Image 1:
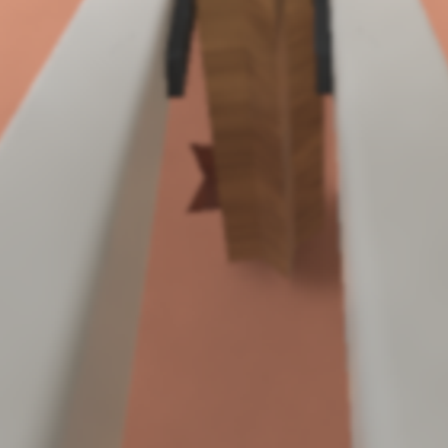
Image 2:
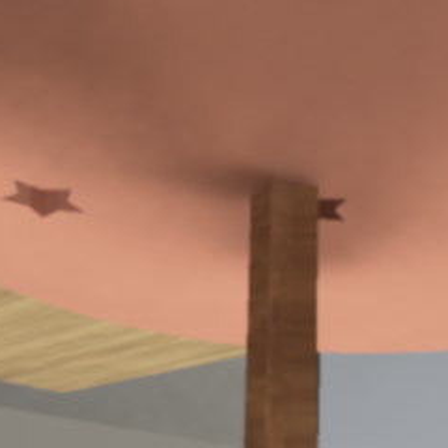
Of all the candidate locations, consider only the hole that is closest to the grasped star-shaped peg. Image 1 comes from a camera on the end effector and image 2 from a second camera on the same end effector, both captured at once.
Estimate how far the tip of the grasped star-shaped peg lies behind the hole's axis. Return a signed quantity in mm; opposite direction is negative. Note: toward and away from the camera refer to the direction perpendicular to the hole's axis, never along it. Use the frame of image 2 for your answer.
-9
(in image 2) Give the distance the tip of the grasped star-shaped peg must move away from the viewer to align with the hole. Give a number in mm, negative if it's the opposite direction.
9
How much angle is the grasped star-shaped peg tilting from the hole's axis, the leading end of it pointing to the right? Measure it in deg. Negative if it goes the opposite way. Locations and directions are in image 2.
-1
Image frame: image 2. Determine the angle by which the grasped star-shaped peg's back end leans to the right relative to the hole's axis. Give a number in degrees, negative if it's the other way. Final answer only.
1
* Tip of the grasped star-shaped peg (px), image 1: (271, 230)
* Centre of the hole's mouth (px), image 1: (238, 177)
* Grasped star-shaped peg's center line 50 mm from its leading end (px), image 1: (257, 36)
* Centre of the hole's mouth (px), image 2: (311, 209)
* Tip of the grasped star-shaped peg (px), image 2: (287, 195)
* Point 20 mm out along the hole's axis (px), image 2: (308, 298)
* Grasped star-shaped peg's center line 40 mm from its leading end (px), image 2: (284, 391)
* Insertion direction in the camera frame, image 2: [0.02, -0.97, 0.23]
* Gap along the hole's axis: 1 mm
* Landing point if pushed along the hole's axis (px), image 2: (287, 188)
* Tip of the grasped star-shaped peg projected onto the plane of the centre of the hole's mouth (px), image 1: (271, 235)
